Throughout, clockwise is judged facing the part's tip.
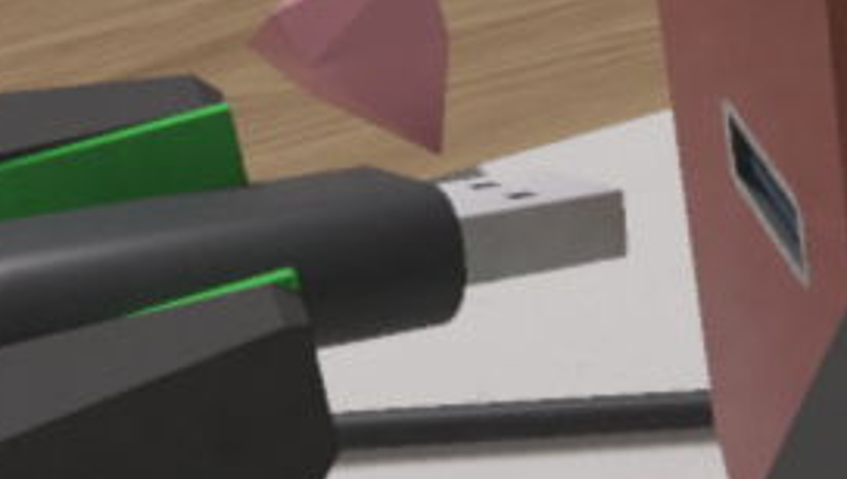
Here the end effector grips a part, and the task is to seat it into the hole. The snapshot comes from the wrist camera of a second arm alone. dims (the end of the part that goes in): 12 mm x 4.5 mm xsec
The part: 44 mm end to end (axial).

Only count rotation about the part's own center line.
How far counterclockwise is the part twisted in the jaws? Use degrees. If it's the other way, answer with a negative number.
-24

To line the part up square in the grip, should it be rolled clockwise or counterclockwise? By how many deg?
counterclockwise, 24 degrees

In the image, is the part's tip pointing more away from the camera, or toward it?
away
